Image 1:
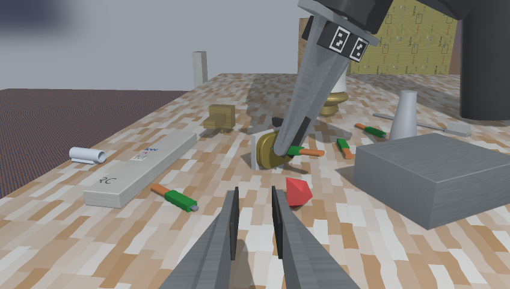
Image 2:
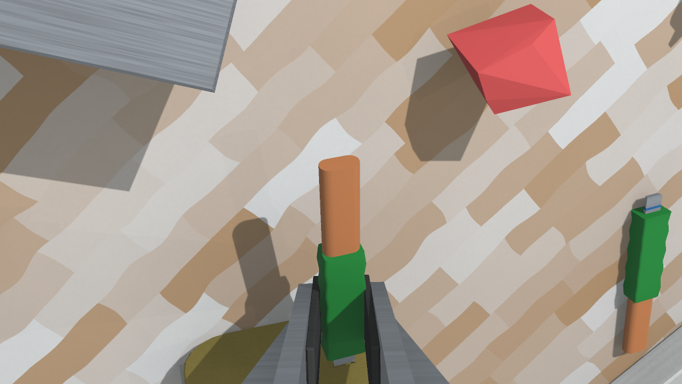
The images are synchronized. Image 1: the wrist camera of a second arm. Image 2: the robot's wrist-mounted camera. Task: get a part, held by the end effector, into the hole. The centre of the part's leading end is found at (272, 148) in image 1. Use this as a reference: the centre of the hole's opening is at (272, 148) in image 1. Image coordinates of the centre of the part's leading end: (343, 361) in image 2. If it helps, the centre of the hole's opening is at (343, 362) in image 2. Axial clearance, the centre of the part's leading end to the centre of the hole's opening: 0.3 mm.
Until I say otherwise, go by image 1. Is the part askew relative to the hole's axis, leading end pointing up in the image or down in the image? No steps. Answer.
Down
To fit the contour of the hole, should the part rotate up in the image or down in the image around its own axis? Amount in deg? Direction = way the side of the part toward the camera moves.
0 deg
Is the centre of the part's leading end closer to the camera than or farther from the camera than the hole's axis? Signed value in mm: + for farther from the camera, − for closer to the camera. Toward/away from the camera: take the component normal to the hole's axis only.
0
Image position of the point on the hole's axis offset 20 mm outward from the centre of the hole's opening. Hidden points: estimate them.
(289, 154)
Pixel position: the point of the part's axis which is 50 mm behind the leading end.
(321, 153)
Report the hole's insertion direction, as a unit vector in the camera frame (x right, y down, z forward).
[-0.68, -0.23, 0.70]
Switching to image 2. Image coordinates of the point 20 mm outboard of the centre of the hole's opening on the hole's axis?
(341, 284)
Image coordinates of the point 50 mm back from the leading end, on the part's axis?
(339, 167)
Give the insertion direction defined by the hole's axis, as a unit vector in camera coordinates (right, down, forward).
[0.02, 0.90, 0.44]
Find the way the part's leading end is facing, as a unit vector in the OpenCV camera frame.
[0.02, 0.82, 0.58]
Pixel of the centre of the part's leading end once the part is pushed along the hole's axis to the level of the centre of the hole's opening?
(343, 362)
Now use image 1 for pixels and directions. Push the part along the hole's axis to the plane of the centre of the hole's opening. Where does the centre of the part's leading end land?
(272, 148)
